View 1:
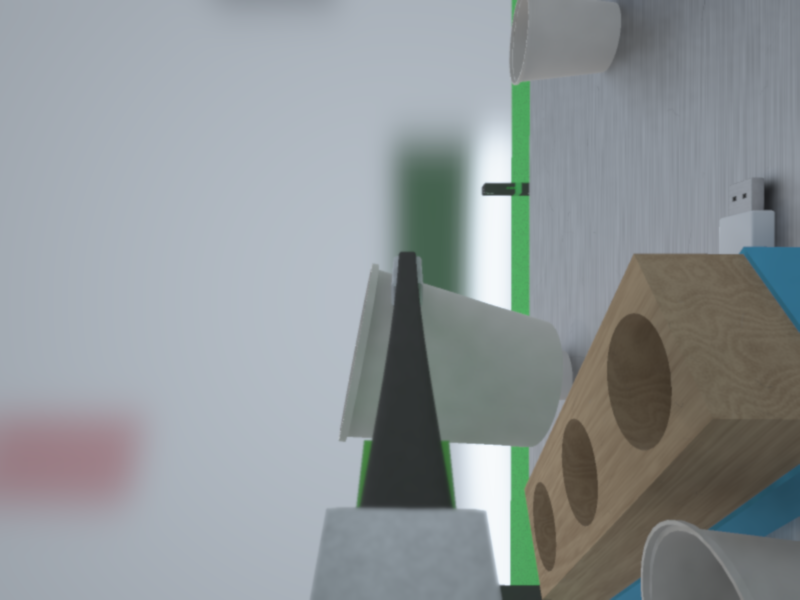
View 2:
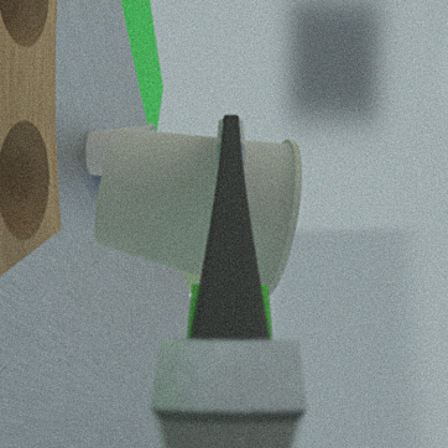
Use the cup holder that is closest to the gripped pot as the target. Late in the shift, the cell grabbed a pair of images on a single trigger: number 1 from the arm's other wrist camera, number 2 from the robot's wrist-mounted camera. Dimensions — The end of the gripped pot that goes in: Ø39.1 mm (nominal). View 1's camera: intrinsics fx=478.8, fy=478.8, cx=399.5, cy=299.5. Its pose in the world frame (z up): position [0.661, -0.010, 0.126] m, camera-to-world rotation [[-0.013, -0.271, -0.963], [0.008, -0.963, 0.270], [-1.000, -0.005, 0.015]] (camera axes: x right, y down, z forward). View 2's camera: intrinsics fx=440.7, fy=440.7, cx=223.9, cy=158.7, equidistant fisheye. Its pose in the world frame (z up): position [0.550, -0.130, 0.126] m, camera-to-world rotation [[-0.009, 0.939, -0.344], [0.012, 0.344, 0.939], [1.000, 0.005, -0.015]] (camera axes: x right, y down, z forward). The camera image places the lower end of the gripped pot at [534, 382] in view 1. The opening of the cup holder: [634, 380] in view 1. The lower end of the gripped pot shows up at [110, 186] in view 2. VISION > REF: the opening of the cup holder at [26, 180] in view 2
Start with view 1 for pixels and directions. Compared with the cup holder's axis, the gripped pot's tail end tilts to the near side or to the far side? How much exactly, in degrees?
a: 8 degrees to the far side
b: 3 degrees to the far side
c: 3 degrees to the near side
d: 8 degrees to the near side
d
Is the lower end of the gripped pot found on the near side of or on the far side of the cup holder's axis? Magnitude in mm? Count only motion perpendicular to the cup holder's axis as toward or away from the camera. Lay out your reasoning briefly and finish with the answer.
View 1: leading end at [534, 382], cup holder at [634, 380]
View 2: leading end at [110, 186], cup holder at [26, 180]
Let g be the gap along the axis, d the offset away from view 1's camera, and s the offset downward in view 1
s ≈ 1.0 mm
In view 1 it looks 28.4 mm out along the axis: 0.91 g + 0.42 d = 28.4
In view 2 it looks 1.5 mm across the axis (down is positive): -0.92 d - 0.39 s = 1.5
Solving: g = 32.2 mm, d = -2.1 mm
Final answer: near side, 2.1 mm
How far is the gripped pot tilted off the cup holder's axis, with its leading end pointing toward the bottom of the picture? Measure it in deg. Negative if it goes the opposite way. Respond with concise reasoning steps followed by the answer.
Leading end at [534, 382]
50 mm back along its center line: [376, 353]
If it were straight, that would be at [374, 381]
The difference has a component of 27.0 px toward the top of the picture
At about 3.27 px/mm, that's 27.0 / 3.27 = 8.3 mm
Its tail end leans asin(8.3 / 50) = 10° that way, so its leading end points toward the bottom of the picture
Final answer: 10
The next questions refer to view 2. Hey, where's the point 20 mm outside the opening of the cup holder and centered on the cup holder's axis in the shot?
[77, 181]
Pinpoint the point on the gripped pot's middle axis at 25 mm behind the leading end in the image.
[184, 201]
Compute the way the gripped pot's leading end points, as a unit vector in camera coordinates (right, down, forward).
[-0.98, -0.19, -0.08]
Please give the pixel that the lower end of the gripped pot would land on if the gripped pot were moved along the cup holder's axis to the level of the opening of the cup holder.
[23, 184]
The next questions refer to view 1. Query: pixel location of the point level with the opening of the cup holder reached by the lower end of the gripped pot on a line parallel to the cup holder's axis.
[638, 383]
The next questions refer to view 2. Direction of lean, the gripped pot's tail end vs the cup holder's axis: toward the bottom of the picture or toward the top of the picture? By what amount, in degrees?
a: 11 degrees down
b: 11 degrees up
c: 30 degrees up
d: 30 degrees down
a
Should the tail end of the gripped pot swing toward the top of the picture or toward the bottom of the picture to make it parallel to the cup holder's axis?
up
